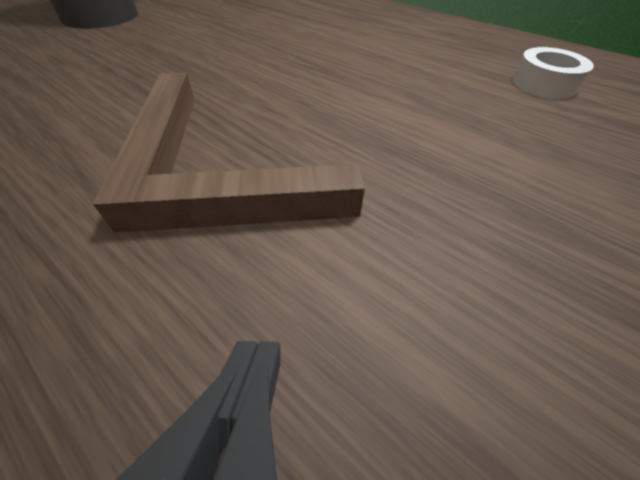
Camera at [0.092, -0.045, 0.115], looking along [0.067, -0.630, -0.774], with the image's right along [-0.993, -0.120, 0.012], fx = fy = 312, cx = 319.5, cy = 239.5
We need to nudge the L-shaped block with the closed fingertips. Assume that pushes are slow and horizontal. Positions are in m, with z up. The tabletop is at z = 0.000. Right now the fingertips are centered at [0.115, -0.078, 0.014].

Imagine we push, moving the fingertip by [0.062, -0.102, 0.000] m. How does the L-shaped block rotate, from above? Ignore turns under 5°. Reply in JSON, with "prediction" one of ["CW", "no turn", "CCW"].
{"prediction": "no turn"}
